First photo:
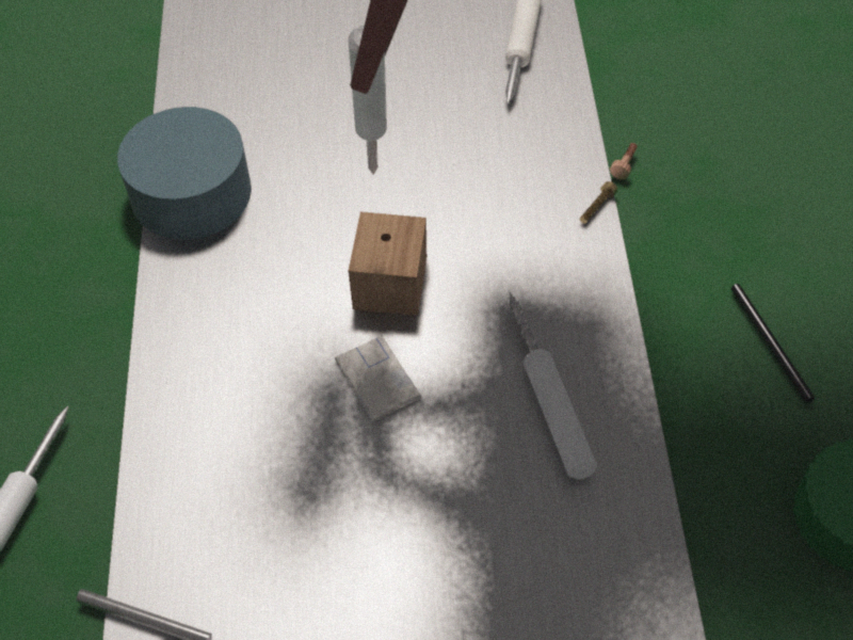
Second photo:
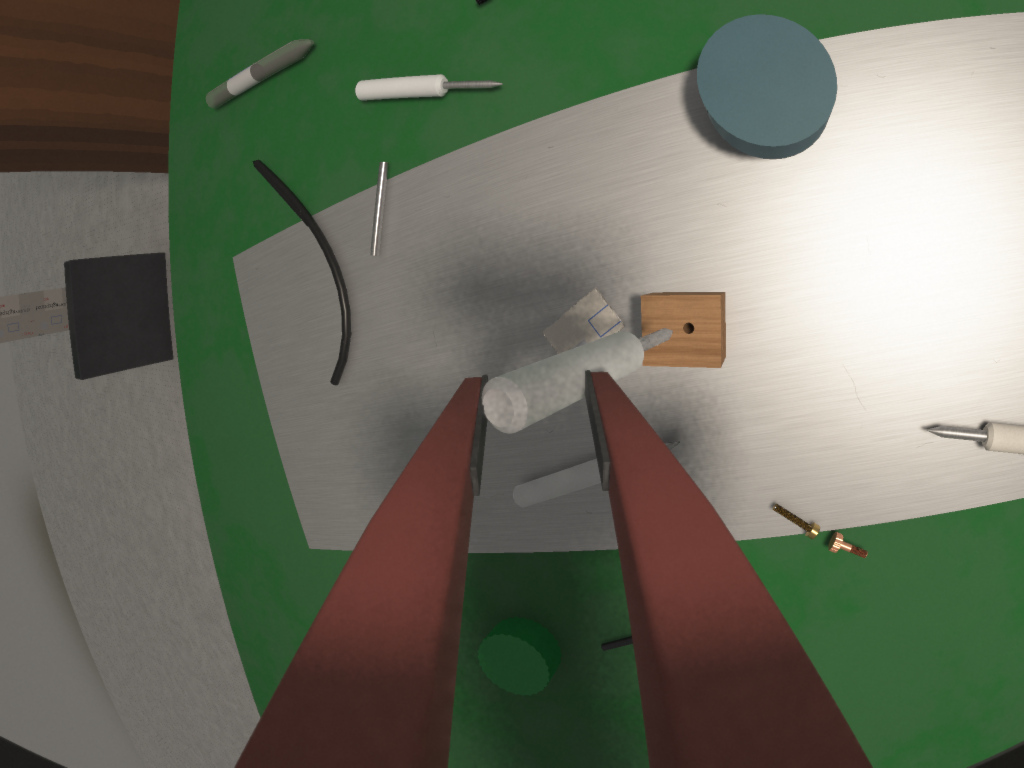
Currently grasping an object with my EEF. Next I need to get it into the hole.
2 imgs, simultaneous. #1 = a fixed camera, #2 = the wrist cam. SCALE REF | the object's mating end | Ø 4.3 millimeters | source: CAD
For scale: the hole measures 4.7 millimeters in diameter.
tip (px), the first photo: [373, 174]
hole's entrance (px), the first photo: [385, 237]
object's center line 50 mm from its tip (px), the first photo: [369, 108]
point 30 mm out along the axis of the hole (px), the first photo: [382, 192]
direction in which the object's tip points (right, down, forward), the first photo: [-0.02, 0.37, 0.93]
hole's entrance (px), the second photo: [688, 328]
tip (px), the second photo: [672, 331]
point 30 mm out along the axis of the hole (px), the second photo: [677, 337]
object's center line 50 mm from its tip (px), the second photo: [603, 361]
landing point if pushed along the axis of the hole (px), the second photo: [688, 320]
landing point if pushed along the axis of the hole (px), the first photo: [378, 237]
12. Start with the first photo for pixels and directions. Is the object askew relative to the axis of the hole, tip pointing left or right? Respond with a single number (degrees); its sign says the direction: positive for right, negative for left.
-0.7
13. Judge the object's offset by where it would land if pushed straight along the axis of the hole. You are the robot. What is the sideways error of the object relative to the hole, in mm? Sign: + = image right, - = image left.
-3.3 mm
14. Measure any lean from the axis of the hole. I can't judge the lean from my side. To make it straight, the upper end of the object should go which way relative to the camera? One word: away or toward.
away
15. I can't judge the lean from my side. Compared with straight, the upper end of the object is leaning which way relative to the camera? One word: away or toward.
toward
